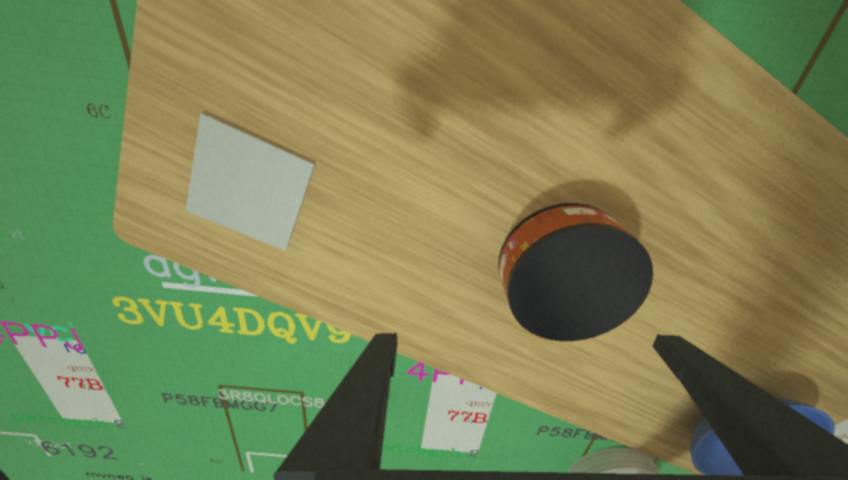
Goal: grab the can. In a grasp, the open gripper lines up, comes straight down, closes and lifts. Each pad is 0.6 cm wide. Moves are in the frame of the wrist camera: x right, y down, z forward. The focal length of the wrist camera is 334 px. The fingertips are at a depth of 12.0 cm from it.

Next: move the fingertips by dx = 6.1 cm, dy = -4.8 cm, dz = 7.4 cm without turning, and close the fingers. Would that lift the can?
No.

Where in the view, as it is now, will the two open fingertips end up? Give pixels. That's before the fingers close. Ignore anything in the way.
[511, 219] and [671, 218]

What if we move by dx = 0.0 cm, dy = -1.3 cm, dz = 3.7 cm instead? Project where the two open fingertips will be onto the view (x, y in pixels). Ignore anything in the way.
[403, 287] and [600, 288]

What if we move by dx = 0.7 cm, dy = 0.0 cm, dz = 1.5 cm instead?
[416, 327] and [644, 328]
